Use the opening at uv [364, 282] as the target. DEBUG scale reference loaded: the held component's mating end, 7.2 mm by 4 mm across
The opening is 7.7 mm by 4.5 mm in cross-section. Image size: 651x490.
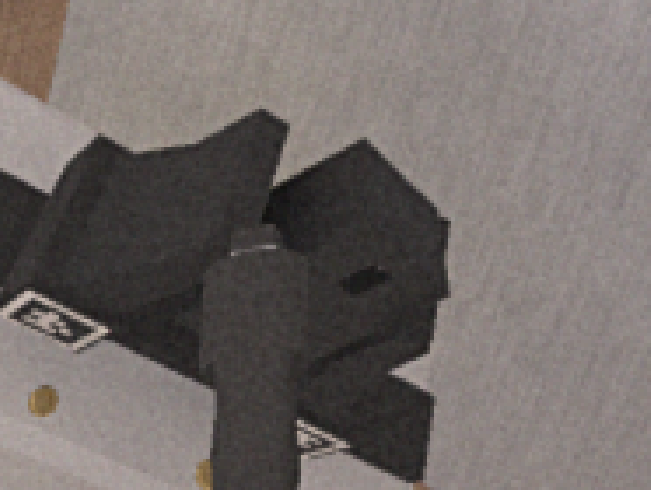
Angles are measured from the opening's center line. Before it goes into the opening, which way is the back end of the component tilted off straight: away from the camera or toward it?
The back end is tilted 3° toward the camera.
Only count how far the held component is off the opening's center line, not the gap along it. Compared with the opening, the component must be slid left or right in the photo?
Right
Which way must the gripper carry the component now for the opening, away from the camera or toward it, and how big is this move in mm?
Away from the camera, 16.9 mm.
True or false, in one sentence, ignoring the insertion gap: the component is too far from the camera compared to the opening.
False, it is not too far from the camera.
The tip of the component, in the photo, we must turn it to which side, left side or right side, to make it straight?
right
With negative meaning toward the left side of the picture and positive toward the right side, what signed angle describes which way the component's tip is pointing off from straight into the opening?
-3°
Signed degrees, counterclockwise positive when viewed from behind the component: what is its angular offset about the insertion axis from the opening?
-27
